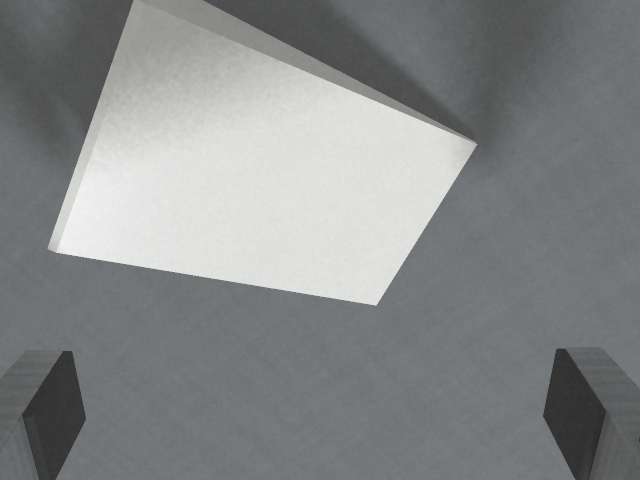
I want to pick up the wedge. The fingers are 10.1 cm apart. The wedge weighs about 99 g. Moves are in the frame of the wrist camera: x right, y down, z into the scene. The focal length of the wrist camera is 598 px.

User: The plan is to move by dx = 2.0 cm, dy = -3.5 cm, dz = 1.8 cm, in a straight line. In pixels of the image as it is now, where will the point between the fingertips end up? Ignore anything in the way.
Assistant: [396, 225]

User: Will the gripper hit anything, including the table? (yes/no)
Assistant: yes
